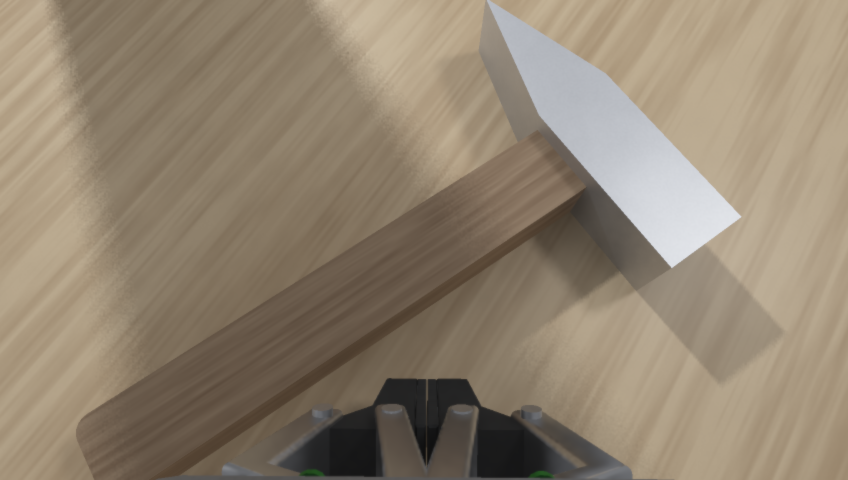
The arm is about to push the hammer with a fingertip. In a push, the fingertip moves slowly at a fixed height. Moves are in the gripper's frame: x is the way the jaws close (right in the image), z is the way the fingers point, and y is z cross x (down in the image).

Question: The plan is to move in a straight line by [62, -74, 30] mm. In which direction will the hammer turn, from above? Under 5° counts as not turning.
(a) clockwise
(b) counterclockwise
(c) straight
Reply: b
